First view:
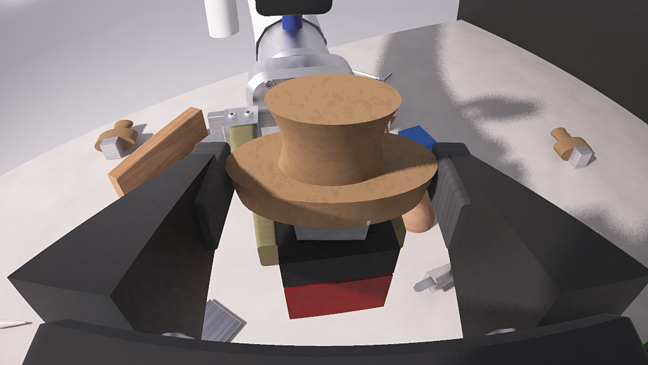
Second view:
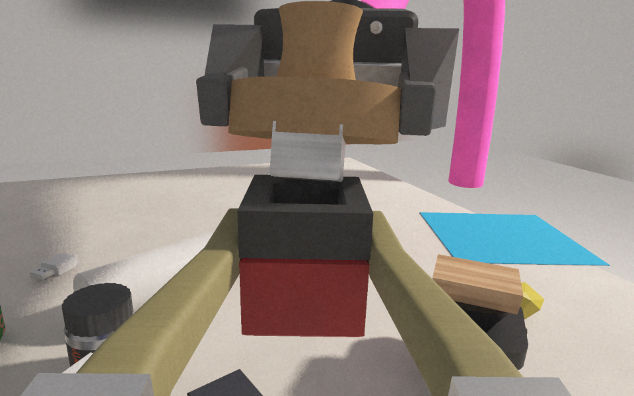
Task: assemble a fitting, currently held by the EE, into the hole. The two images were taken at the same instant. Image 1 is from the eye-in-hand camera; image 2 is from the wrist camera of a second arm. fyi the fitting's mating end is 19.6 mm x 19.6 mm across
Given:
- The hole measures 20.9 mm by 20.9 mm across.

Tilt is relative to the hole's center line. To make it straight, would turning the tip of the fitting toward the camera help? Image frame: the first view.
Yes
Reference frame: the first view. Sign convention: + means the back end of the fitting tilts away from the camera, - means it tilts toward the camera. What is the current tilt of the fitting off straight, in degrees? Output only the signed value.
-18
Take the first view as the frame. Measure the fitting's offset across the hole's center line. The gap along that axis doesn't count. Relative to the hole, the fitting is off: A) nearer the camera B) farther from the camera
A
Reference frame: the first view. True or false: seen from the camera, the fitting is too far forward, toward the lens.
True
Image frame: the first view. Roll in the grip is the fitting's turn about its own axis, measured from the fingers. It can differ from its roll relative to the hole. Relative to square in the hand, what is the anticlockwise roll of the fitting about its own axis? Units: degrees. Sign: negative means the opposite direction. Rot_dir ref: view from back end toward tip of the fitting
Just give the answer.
0
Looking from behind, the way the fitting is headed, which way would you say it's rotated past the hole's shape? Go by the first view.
Clockwise.
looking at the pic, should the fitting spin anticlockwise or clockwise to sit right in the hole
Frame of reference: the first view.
anticlockwise
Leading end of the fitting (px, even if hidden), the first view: x=330, y=210
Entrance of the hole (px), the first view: x=331, y=210
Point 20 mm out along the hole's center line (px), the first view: x=332, y=162
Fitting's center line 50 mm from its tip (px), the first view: x=333, y=99
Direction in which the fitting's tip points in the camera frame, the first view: [0.01, 0.47, 0.88]
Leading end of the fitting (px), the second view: x=308, y=179
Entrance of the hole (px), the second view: x=306, y=191
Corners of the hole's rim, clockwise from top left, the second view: x=274, y=180, x=339, y=182, x=343, y=203, x=267, y=202
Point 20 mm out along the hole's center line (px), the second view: x=307, y=124
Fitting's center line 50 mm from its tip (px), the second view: x=320, y=12
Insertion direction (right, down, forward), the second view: [-0.03, 0.95, 0.32]
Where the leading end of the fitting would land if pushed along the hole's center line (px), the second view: x=308, y=189
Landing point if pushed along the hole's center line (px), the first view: x=330, y=217
